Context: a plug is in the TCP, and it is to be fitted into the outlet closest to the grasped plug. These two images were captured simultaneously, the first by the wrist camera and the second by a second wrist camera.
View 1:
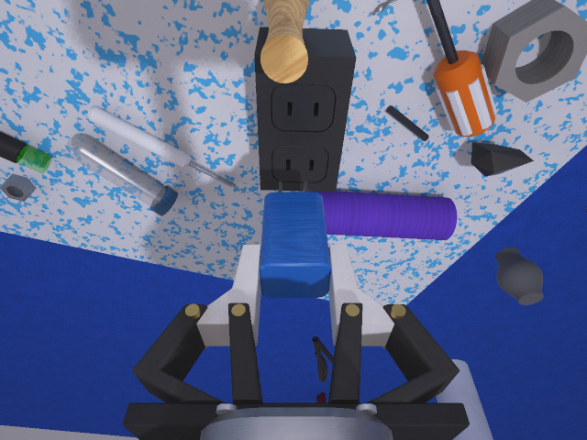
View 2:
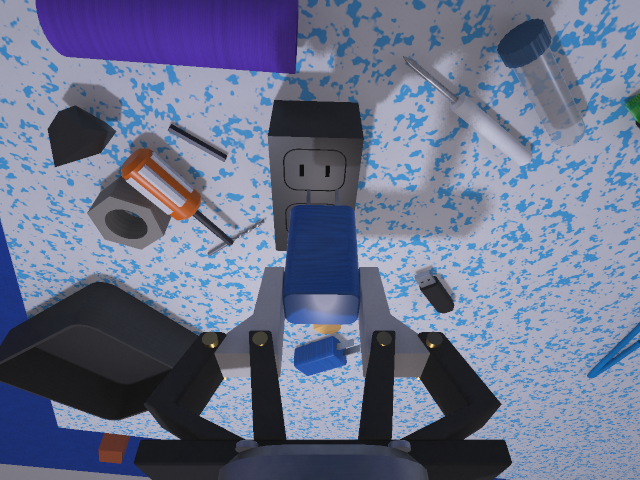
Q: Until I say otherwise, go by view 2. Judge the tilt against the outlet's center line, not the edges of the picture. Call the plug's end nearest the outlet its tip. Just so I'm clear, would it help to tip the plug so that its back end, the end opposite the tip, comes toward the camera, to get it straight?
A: Yes
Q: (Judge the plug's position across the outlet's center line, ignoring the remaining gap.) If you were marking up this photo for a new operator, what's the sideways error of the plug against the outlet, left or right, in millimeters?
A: Right, 4 mm
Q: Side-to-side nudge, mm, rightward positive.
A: -4 mm
